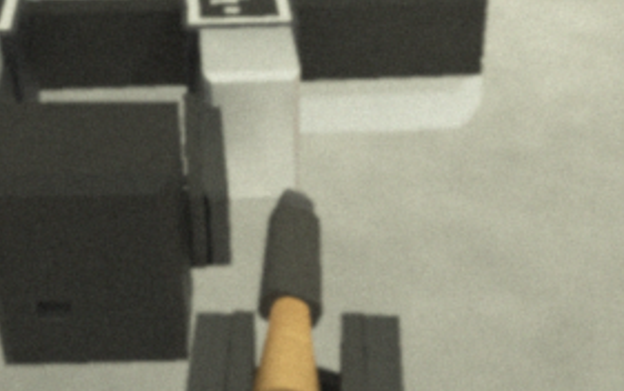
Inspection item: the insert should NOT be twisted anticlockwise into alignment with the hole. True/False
False
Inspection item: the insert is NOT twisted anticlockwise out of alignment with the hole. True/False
True
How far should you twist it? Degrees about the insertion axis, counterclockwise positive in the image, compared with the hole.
+23
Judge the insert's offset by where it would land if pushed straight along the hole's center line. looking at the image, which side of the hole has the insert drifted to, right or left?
right
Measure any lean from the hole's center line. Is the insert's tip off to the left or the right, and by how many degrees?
The right, 3°
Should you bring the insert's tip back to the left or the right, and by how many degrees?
The left, 3°
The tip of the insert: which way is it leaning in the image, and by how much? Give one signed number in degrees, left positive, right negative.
-3°
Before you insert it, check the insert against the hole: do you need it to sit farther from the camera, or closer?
Farther
